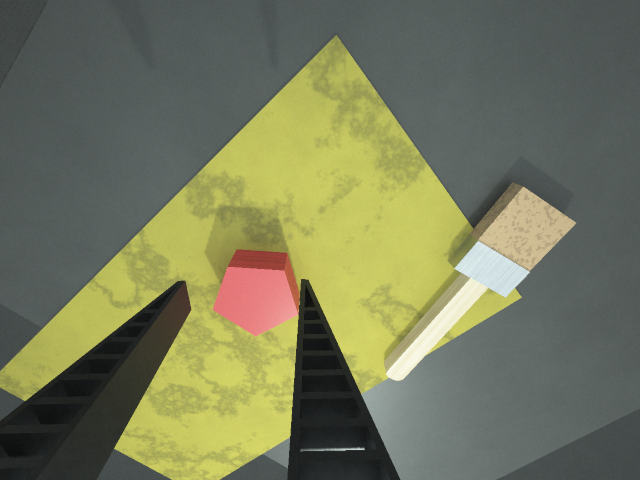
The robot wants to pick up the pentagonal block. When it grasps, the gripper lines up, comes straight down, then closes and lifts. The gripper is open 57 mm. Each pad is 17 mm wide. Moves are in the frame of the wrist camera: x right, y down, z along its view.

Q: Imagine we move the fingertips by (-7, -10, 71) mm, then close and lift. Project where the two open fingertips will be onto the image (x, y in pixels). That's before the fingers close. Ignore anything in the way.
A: (219, 264) and (297, 263)

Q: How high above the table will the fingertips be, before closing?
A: 9 mm

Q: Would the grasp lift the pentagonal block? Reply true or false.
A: true

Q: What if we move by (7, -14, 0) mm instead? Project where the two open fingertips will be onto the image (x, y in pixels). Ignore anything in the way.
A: (202, 266) and (315, 265)
